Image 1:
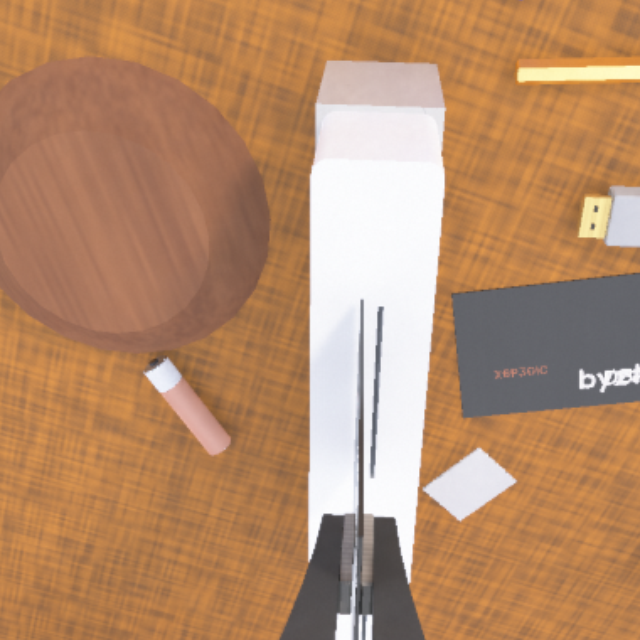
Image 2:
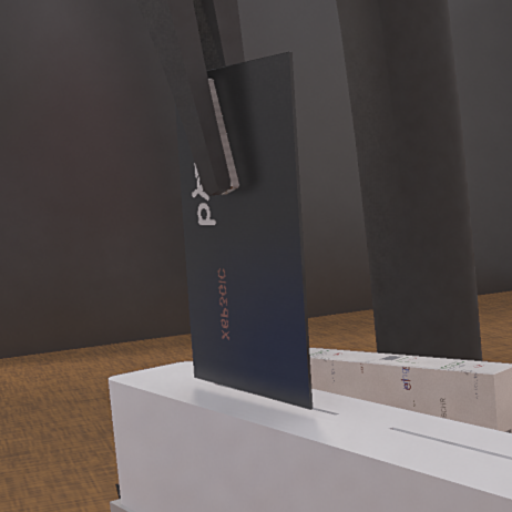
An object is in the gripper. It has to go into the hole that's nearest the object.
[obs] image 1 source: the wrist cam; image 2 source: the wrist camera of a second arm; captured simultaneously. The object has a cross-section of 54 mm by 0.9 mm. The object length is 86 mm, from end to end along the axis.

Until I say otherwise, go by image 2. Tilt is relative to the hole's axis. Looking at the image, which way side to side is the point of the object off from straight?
Left
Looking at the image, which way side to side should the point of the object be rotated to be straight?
Right
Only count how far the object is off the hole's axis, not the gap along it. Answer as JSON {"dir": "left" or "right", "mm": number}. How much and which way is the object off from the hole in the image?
{"dir": "left", "mm": 5.8}
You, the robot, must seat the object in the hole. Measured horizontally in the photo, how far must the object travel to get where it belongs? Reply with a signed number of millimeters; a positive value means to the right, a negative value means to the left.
+5.8 mm
